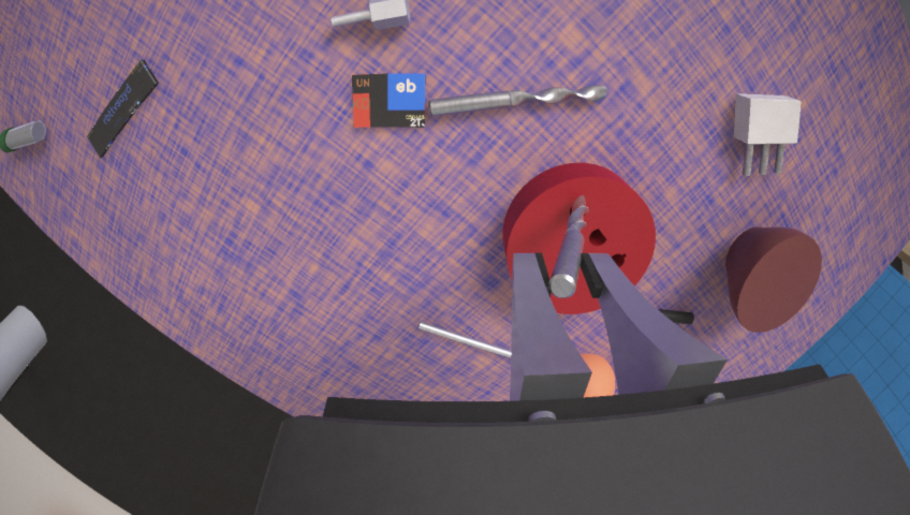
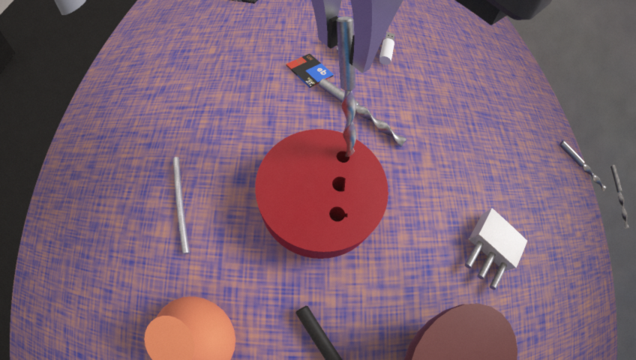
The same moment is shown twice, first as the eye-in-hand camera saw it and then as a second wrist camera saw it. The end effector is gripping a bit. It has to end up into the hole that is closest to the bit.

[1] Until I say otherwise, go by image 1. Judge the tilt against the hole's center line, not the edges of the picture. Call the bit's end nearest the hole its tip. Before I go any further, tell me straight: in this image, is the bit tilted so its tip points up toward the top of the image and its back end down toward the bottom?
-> No
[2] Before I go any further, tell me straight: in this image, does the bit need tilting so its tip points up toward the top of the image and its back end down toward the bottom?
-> Yes
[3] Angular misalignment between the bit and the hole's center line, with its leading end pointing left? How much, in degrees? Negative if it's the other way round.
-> -19.8
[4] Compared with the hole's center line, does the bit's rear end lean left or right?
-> left
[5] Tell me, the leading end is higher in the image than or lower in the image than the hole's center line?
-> higher
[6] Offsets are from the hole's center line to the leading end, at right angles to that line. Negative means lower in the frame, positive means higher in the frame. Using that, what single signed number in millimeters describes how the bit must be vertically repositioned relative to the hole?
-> -4 mm
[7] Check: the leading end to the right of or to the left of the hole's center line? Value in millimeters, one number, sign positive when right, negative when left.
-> +1
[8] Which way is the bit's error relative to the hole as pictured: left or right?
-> Right
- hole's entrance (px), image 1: [577, 211]
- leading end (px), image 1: [581, 203]
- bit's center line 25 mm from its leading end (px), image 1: [577, 222]
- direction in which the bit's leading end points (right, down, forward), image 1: [0.35, -0.41, 0.85]
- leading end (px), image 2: [349, 153]
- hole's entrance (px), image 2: [343, 156]
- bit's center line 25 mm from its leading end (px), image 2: [349, 117]
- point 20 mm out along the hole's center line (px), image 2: [348, 137]
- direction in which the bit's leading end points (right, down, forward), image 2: [0.09, 0.68, 0.73]
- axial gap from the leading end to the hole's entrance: 1 mm
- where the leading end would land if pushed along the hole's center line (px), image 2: [349, 154]
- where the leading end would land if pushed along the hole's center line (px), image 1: [581, 202]
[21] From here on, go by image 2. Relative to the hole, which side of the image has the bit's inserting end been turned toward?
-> Right
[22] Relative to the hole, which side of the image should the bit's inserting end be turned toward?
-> Left
